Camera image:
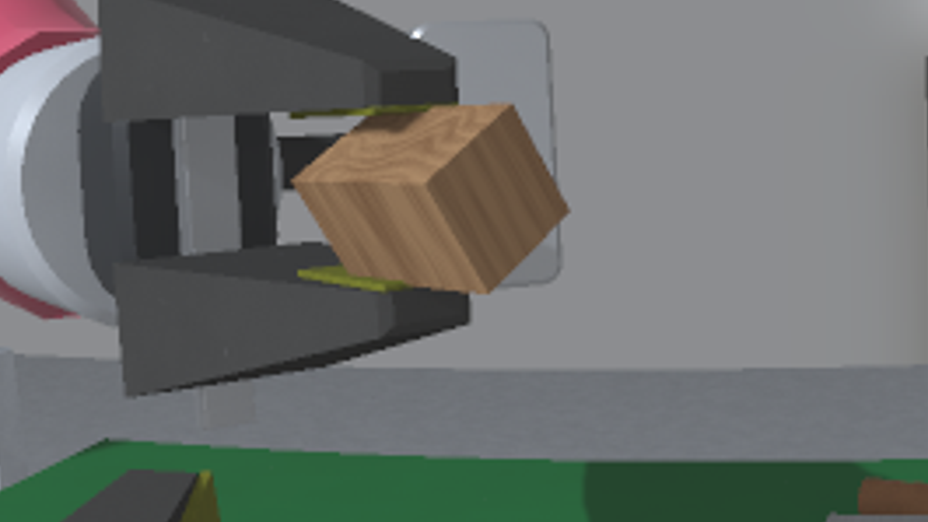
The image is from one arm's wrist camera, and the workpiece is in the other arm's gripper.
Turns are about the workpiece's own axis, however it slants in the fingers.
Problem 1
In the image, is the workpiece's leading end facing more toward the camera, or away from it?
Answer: Toward
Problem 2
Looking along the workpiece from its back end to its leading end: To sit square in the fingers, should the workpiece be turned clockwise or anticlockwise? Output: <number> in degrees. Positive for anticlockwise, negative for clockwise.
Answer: +32
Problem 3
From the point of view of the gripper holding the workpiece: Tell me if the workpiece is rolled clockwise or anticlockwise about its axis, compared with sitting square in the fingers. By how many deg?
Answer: Clockwise, 32°
